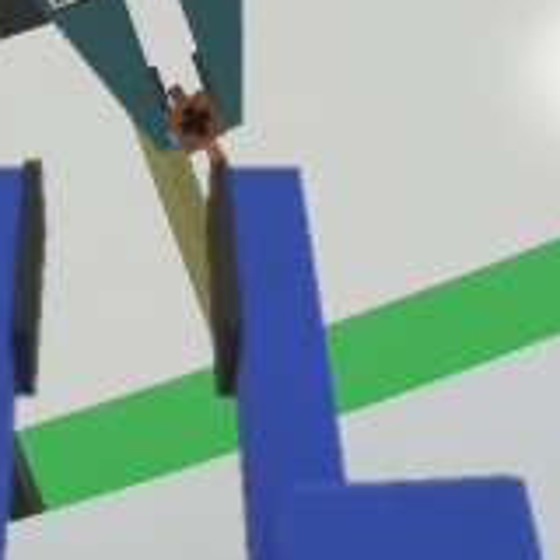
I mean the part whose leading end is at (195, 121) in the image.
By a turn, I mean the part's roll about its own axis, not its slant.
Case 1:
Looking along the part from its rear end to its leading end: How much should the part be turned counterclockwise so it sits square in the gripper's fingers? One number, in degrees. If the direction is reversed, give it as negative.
13

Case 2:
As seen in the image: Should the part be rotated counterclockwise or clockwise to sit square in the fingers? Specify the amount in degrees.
Clockwise, 13 deg
